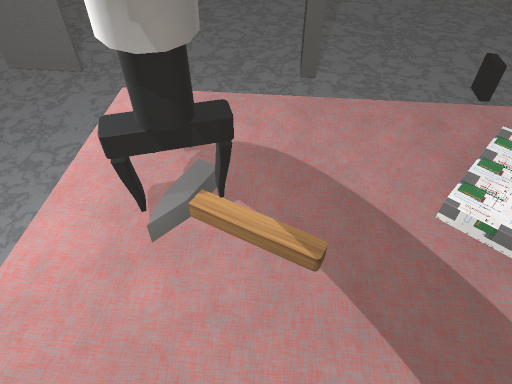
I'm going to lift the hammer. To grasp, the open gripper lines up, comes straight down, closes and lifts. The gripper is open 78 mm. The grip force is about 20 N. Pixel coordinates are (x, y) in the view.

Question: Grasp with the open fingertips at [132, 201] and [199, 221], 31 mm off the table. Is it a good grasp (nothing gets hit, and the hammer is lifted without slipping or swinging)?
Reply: No.
